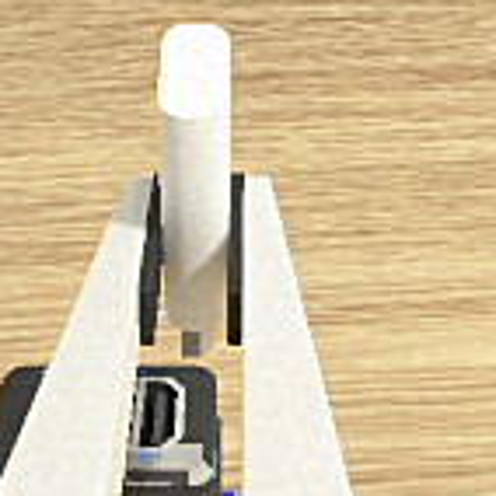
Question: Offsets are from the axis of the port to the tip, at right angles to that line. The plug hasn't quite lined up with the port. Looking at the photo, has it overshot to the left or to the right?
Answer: It has overshot to the right.

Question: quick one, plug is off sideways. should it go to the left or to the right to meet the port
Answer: to the left

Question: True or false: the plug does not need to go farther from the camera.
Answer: True

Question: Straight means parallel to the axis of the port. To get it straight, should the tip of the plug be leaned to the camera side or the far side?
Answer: Lean it 17° to the camera side.

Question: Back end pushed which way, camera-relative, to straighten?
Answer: Away from the camera.

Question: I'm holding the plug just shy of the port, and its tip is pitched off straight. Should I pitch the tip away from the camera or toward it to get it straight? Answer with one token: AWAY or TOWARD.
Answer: TOWARD
